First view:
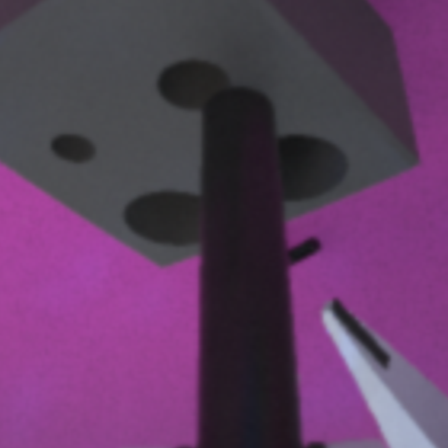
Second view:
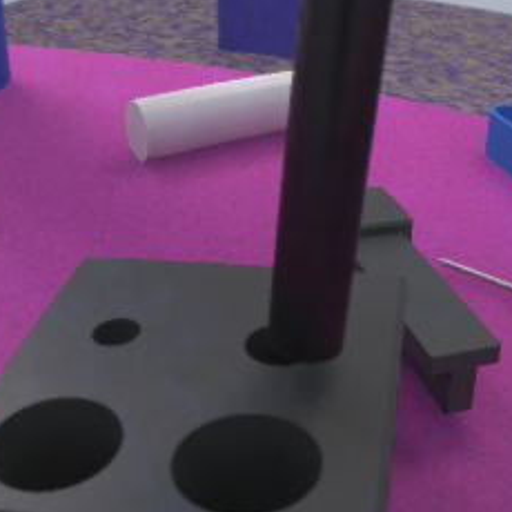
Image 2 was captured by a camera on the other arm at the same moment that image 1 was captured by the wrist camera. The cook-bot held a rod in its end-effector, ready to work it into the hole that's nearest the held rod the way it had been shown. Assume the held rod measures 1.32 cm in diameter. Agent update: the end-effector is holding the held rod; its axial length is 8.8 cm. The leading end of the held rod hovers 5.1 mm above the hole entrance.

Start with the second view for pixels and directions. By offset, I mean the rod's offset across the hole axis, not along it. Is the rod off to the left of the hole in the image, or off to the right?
It's off to the right.

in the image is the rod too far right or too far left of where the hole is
too far right

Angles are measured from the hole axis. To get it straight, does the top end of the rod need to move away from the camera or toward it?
Toward

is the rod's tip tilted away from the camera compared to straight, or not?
no

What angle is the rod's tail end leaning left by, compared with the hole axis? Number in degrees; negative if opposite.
-6

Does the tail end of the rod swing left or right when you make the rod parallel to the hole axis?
left

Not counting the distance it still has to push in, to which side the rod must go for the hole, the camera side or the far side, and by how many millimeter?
To the far side, 7.2 mm.

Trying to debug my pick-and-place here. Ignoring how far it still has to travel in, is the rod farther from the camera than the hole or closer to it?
Closer
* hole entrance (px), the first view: (194, 86)
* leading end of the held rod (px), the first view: (238, 114)
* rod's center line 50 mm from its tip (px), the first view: (247, 365)
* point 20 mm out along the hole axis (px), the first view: (188, 174)
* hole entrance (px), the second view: (281, 344)
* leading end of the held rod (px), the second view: (304, 342)
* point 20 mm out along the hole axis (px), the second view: (279, 245)
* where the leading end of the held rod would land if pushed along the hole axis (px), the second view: (304, 366)
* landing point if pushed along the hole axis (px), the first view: (238, 93)
